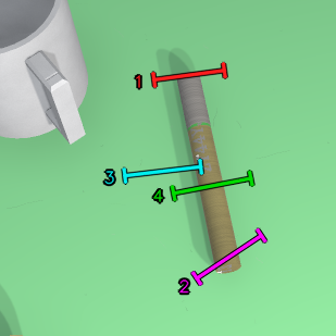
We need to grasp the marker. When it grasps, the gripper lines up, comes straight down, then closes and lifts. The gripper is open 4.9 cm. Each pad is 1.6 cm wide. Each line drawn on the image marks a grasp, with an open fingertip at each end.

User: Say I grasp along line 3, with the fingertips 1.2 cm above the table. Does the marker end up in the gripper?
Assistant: No.
